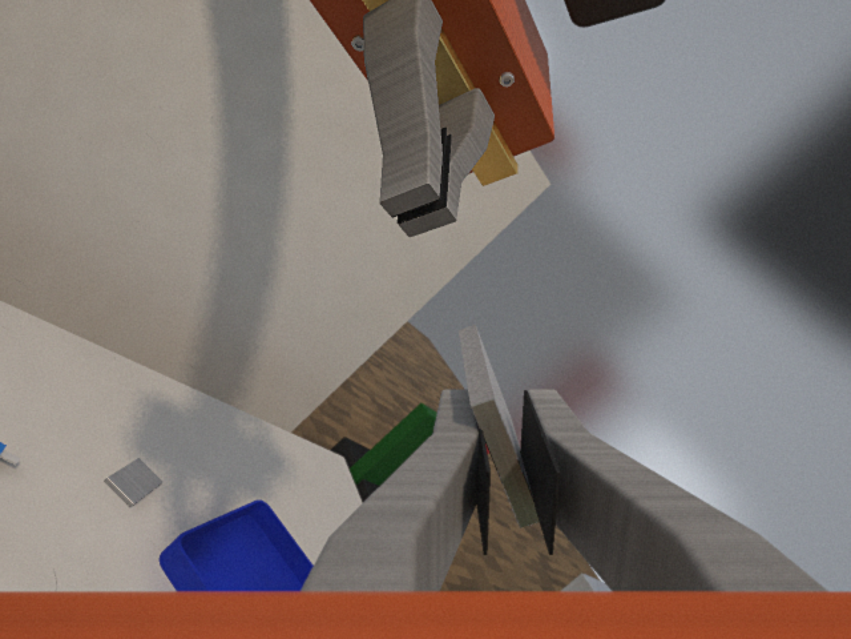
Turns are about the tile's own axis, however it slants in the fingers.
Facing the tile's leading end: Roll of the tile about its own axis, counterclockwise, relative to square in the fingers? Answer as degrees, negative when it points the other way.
-21
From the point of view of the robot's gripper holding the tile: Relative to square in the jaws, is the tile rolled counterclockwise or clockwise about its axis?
counterclockwise
